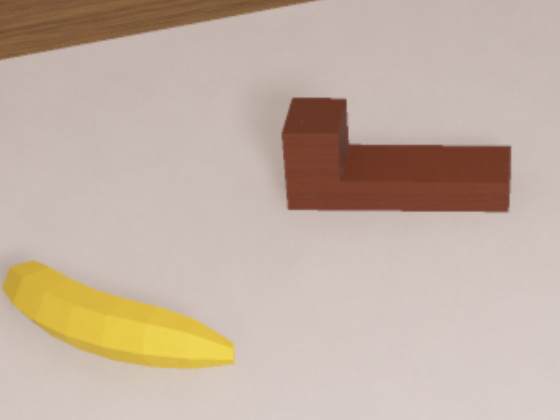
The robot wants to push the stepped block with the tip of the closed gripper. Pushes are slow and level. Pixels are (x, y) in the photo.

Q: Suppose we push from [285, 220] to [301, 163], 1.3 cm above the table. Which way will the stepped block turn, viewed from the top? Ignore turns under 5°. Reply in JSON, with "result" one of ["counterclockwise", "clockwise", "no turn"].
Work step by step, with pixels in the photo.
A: In the photo, it goes mostly up.
The center of mass is at [377, 166].
The push's line passes left of the center of mass.
Pushing up, left of the center of mass, turns it clockwise.
Answer: {"result": "clockwise"}
